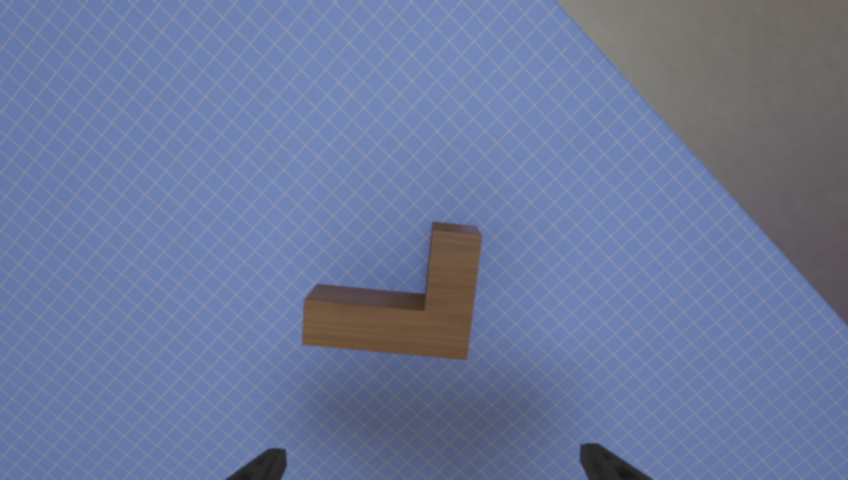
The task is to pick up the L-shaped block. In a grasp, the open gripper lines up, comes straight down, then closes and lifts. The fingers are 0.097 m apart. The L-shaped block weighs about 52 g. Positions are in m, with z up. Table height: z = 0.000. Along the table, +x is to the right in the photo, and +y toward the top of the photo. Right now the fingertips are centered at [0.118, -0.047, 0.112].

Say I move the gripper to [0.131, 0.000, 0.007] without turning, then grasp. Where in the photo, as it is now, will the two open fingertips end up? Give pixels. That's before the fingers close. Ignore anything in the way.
[364, 251] and [545, 247]

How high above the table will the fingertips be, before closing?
0.007 m

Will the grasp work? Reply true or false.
true

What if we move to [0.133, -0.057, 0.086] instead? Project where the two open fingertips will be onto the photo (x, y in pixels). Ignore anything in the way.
[346, 437] and [595, 433]
